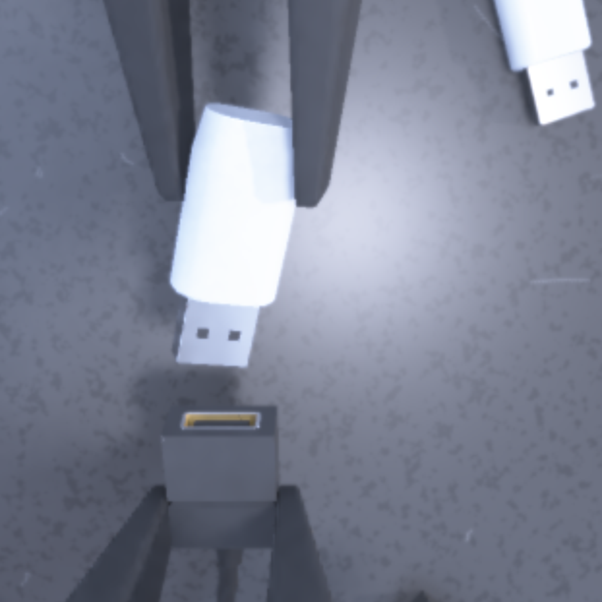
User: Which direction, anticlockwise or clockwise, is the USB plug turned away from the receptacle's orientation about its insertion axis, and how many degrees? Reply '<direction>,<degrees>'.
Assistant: anticlockwise,19.9

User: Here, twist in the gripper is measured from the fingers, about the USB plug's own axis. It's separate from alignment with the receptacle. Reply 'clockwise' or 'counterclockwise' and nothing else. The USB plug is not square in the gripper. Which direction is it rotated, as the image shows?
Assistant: counterclockwise

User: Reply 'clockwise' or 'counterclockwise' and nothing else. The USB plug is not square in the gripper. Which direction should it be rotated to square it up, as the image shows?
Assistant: clockwise

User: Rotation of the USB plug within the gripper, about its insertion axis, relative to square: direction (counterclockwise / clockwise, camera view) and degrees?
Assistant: counterclockwise, 29.7°

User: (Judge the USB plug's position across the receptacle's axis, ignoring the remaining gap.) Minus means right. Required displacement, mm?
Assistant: -1.3 mm

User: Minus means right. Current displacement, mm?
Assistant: 1.3 mm

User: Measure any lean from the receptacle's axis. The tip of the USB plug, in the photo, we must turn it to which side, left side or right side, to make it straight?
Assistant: right

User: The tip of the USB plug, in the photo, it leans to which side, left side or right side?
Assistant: left

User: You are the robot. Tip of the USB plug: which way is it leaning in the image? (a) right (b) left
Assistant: b

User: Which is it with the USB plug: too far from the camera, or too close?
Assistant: Too close to the camera, 1.3 mm.

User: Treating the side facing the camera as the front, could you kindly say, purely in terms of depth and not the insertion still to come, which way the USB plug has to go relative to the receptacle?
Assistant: Toward the back
